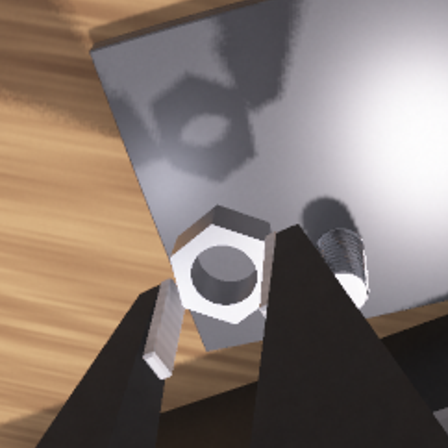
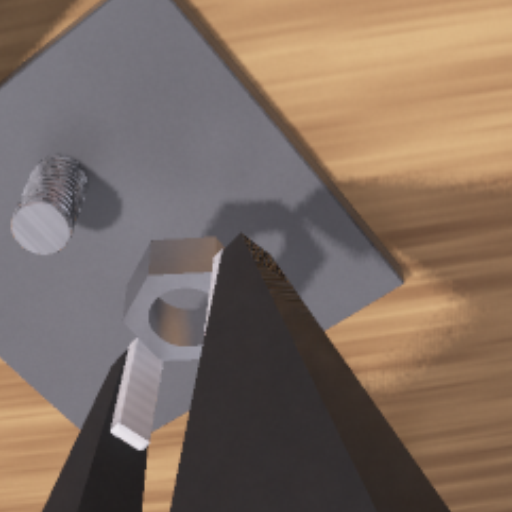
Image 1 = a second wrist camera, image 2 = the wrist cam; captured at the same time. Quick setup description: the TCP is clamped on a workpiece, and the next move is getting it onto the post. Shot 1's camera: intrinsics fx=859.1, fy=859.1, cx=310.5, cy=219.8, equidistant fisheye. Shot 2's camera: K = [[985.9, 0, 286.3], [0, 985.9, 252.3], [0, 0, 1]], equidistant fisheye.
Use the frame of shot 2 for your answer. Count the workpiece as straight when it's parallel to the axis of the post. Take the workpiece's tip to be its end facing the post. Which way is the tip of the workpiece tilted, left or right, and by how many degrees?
Left, 4 degrees
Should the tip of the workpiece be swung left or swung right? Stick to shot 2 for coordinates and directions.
It should be swung right.
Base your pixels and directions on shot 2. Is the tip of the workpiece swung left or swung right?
It's swung left.
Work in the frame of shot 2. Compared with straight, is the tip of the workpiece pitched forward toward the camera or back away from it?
The tip is pitched forward toward the camera.
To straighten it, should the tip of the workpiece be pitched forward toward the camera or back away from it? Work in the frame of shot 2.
The tip should be pitched back away from the camera.
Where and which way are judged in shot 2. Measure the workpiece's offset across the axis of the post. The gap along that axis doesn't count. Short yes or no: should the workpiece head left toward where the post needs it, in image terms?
Yes
